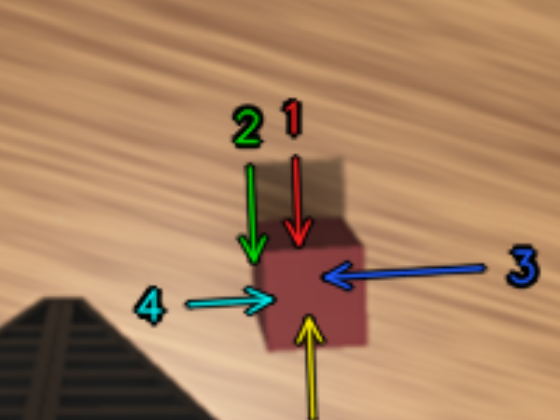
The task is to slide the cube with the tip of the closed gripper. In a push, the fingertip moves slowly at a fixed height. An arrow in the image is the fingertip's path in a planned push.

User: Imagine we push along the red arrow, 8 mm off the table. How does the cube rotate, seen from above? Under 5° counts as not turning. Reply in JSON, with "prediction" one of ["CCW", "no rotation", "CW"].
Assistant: {"prediction": "no rotation"}
